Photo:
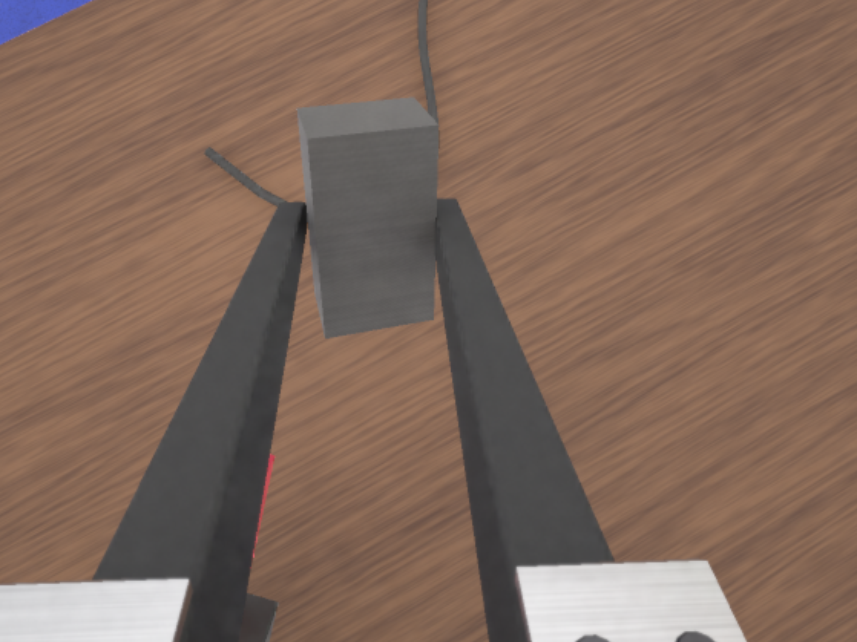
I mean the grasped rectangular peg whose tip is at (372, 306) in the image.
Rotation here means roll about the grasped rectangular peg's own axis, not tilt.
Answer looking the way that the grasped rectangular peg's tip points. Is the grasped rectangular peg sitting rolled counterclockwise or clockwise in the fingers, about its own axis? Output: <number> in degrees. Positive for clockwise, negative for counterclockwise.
-12.8

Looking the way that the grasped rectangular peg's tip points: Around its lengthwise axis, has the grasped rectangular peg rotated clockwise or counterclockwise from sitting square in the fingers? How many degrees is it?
counterclockwise, 12.8°

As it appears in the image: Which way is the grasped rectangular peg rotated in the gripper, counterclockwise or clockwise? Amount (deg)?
counterclockwise, 12.8°
